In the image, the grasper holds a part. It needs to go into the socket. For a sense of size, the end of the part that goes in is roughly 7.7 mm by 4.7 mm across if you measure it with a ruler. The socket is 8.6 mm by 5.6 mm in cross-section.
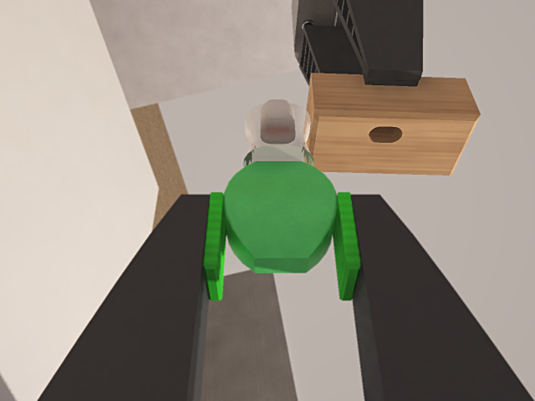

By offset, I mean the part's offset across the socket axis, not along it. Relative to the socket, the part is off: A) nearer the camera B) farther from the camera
A
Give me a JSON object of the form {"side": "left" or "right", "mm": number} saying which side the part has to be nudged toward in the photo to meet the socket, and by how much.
{"side": "right", "mm": 24.9}
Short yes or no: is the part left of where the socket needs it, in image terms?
Yes
